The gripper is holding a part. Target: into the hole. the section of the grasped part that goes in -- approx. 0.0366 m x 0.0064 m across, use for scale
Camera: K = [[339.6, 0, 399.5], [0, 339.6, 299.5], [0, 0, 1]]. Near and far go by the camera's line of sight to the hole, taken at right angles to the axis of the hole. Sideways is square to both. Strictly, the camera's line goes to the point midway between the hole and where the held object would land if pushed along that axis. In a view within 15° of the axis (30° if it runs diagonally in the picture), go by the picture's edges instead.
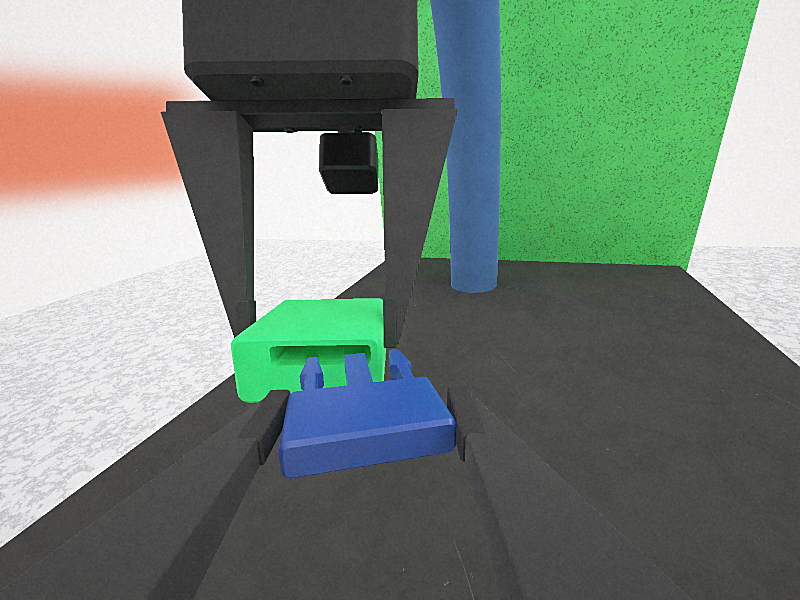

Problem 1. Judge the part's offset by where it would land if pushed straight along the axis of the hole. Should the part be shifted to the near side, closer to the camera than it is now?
No
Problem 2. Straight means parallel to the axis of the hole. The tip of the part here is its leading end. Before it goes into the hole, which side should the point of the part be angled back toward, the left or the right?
It should be angled back toward the right.
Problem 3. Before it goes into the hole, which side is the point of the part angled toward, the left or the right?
It's angled toward the left.
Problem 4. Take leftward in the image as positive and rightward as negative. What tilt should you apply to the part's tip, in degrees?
-11°
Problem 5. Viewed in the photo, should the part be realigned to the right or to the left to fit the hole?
Left
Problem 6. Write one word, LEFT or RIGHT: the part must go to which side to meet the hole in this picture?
LEFT
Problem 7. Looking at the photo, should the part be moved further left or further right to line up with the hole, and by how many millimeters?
Further left, 12.5 mm
